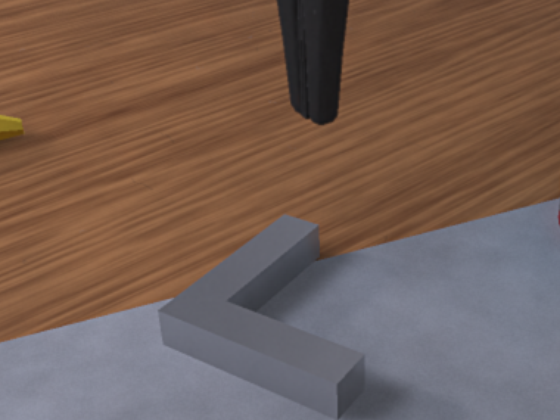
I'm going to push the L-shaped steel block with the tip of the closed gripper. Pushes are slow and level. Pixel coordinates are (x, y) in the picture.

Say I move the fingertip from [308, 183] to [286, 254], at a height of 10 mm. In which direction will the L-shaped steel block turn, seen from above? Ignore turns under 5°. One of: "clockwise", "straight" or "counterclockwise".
straight
